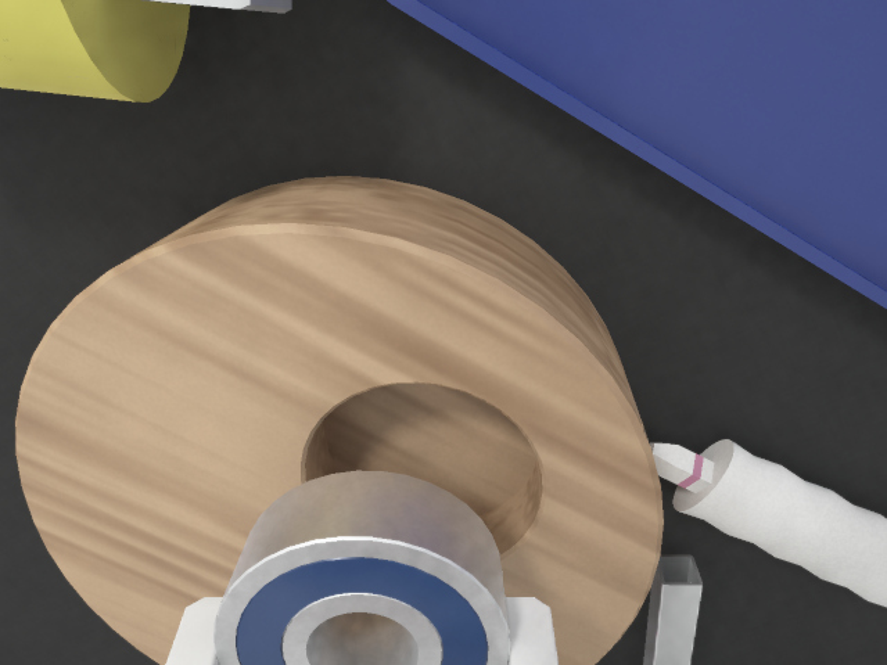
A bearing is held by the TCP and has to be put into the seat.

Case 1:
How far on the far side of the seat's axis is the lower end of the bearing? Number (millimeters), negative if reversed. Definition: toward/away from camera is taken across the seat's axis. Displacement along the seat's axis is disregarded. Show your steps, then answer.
Leading end at x=373, y=576, seat at x=421, y=488
Gap along the axis ≈ 15.2 mm
Pushed straight in, it lands at x=388, y=513
Its miss has a component of 31.3 px to the far side
Scale that way ≈ 4.02 px/mm
Offset = 31.3 / 4.02 = 7.8 mm
So: +7.8
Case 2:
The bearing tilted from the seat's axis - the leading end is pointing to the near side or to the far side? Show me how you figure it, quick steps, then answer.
Leading end at x=373, y=576
10 mm back along its center line: x=366, y=626
If it were straight, that would be at x=360, y=628
The difference has a component of 2.7 px to the near side
At about 4.27 px/mm, that's 2.7 / 4.27 = 0.6 mm
Its back end leans asin(0.6 / 10) = 3° that way, so its leading end points to the far side
So: far side
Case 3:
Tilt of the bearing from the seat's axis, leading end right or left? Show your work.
Leading end at x=373, y=576
10 mm back along its center line: x=366, y=626
If it were straight, that would be at x=360, y=628
The difference has a component of 5.4 px right
At about 6.44 px/mm, that's 5.4 / 6.44 = 0.8 mm
Its back end leans asin(0.8 / 10) = 5° that way, so its leading end points left
So: left
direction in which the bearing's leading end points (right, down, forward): [0.00, -0.40, 0.92]
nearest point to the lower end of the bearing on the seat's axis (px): x=409, y=550
